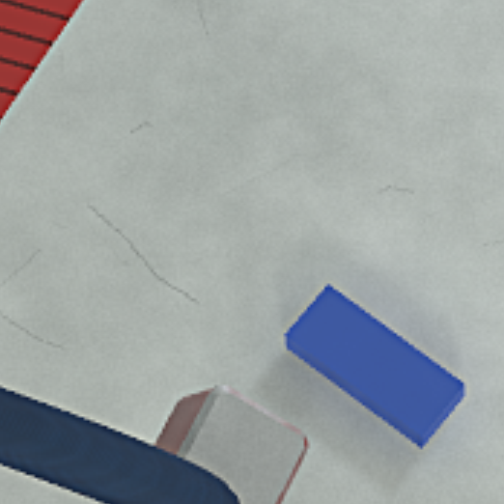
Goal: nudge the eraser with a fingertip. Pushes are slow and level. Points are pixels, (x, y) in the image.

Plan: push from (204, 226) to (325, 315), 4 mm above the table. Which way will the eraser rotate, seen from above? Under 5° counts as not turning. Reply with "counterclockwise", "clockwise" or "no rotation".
no rotation
